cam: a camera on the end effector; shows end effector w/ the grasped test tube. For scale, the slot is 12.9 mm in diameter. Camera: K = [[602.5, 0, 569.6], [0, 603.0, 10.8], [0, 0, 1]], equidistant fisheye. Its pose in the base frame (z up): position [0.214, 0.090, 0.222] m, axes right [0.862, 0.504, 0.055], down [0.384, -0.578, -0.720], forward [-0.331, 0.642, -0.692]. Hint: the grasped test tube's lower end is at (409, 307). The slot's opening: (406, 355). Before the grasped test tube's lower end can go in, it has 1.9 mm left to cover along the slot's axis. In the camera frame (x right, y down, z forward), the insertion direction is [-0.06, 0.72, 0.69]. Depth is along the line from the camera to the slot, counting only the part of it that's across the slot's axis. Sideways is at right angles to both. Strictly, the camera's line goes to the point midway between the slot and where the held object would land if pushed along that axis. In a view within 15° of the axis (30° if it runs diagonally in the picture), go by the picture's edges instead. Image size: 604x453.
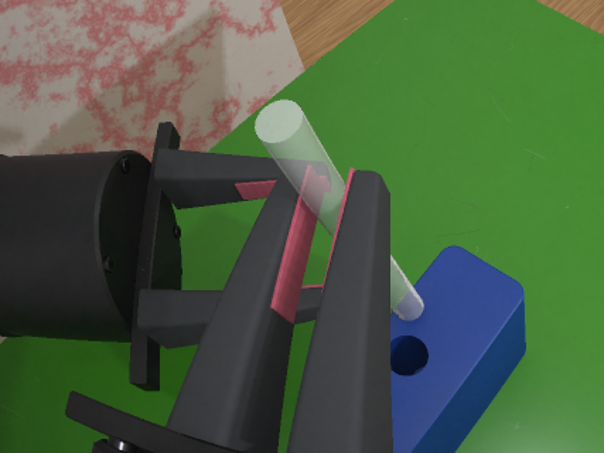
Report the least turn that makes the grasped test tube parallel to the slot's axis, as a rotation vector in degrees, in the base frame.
[-2, 3, 0]

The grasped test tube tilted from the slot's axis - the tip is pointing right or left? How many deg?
3.4 degrees right

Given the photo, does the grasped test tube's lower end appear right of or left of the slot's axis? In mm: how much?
9 mm right

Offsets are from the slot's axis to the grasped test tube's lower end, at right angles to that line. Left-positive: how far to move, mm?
9 mm

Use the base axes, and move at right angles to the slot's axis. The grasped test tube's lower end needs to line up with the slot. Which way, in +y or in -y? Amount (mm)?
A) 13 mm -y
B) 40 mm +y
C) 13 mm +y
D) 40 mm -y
A

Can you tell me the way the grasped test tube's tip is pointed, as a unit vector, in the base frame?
[0.06, 0.04, -1.00]

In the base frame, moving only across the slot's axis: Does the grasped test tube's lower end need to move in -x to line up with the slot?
No

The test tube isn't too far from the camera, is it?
Yes, it is.

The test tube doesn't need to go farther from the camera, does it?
No, it doesn't.
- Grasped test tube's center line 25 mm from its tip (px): (386, 278)
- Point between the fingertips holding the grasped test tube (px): (337, 177)
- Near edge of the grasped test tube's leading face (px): (416, 318)
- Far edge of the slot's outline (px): (395, 338)
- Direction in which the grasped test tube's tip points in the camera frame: [0.02, 0.72, 0.70]
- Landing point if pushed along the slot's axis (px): (410, 309)
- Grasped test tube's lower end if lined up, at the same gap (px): (405, 354)
